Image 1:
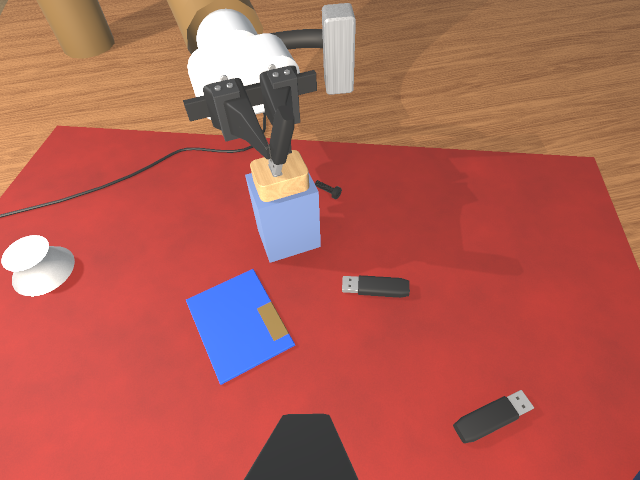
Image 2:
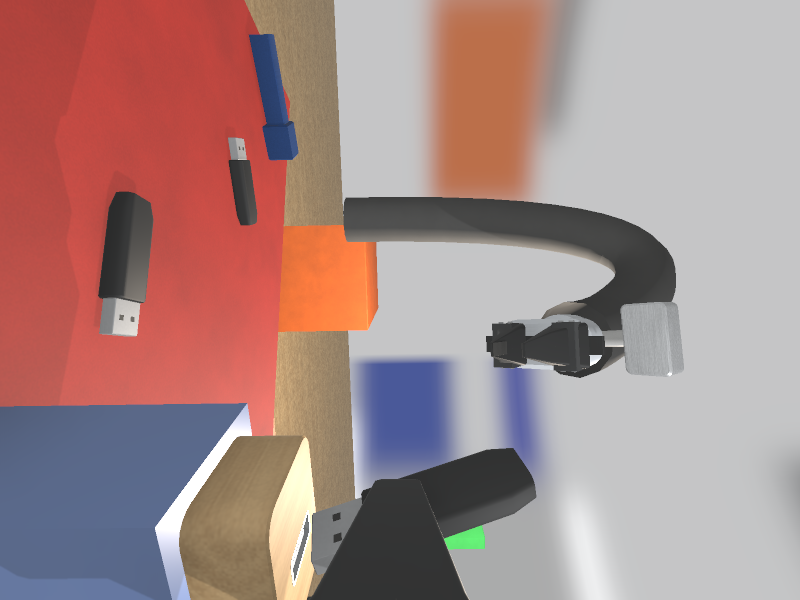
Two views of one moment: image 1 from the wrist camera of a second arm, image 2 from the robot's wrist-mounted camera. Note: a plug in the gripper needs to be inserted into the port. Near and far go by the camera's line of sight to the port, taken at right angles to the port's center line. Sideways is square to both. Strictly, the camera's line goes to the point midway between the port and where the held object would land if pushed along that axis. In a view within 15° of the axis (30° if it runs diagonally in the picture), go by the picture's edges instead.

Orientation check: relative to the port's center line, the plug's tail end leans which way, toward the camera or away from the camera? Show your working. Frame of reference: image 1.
Tip at [274, 168]
30 mm back along its center line: [281, 136]
If it were straight, that would be at [268, 131]
The difference has a component of 4.9 px toward the camera
At about 1.05 px/mm, that's 4.9 / 1.05 = 4.7 mm
Its tail end leans asin(4.7 / 30) = 9° that way, so its tip points away from the camera
So: Toward

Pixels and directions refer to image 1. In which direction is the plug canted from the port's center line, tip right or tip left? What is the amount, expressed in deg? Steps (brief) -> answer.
Tip at [274, 168]
30 mm back along its center line: [281, 136]
If it were straight, that would be at [268, 131]
The difference has a component of 11.4 px right
At about 1.65 px/mm, that's 11.4 / 1.65 = 6.9 mm
Its tail end leans asin(6.9 / 30) = 13° that way, so its tip points left
So: Left, 13°

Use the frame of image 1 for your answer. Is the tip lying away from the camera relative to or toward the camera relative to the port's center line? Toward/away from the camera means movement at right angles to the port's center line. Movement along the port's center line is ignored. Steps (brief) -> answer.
Image 1: tip at [274, 168], port at [275, 169]
Image 2: tip at [314, 542], port at [301, 545]
Let g be the gap along the axis, d the offset away from image 1's camera, and s the offset to the right in image 1
s ≈ -0.5 mm
In image 1 it looks 0.7 mm out along the axis: 0.73 g + 0.68 d = 0.7
In image 2 it looks 2.7 mm out along the axis: 0.97 g - 0.19 d - 0.15 s = 2.7
Solving: g = 2.4 mm, d = -1.5 mm
So: Toward

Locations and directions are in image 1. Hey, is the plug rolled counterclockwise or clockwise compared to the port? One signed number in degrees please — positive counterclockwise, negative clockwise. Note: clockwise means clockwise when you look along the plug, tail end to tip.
+4
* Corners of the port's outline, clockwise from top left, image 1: [269, 164], [276, 162], [281, 174], [274, 176]
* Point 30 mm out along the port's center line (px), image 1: [269, 133]
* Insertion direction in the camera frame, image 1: [0.03, 0.60, 0.80]
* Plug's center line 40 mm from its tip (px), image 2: [485, 484]
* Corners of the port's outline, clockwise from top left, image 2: [307, 513], [309, 530], [294, 582], [291, 563]
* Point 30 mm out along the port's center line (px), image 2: [441, 544]
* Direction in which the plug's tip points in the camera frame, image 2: [-0.96, 0.26, -0.12]
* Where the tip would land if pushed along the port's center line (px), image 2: [303, 542]
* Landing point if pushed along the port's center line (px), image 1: [274, 171]

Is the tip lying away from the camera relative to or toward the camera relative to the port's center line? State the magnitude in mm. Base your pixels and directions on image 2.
Away, 1.5 mm
